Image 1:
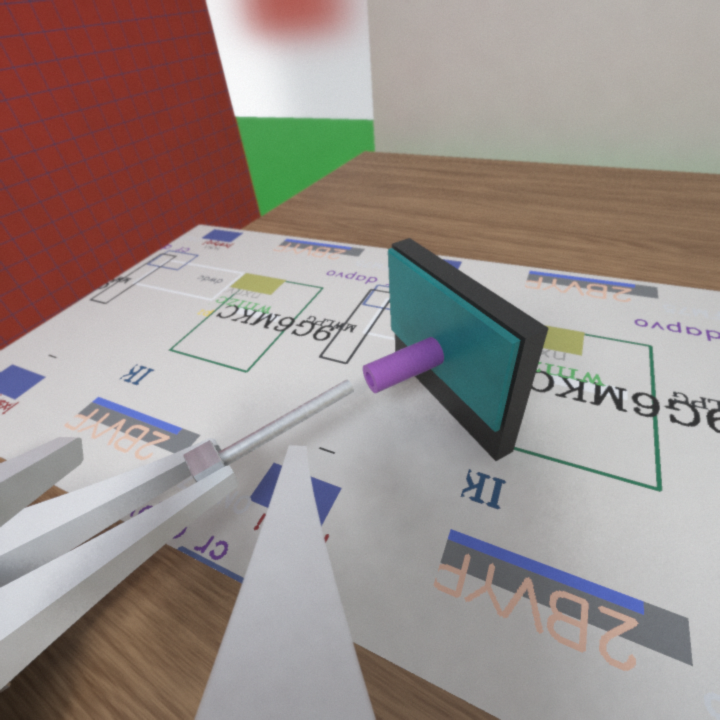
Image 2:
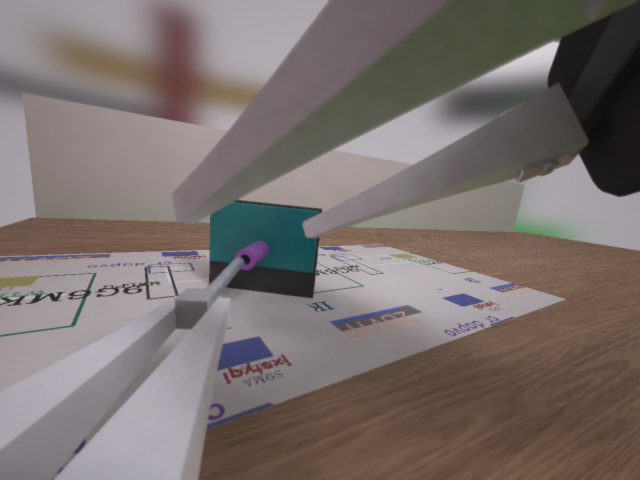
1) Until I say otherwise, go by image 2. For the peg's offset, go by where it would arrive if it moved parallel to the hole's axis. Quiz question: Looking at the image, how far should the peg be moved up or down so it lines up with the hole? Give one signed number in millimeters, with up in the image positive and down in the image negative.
-1.1 mm
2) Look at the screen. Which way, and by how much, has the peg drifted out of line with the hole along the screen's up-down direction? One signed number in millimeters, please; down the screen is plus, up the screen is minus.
-1.1 mm
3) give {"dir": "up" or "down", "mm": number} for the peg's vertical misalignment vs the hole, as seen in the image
{"dir": "up", "mm": 1.1}
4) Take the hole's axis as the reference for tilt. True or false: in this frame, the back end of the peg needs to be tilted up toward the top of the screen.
True
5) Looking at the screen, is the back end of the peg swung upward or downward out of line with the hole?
downward
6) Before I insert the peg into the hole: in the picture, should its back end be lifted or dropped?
Lifted
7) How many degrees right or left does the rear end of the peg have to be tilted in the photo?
7° left.
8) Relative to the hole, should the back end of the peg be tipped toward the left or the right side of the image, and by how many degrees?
Toward the left side, 7 degrees
